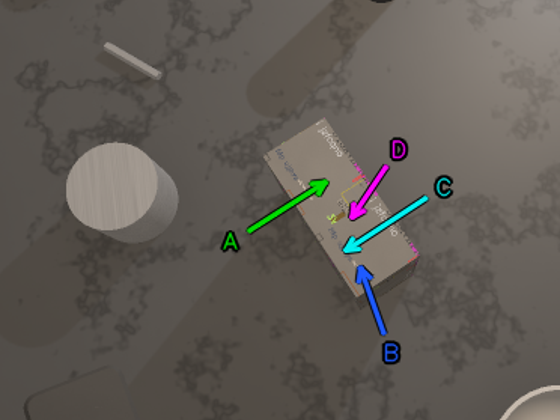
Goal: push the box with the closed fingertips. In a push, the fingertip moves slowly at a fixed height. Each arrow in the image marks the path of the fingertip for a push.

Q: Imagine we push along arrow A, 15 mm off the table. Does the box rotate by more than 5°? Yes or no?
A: Yes
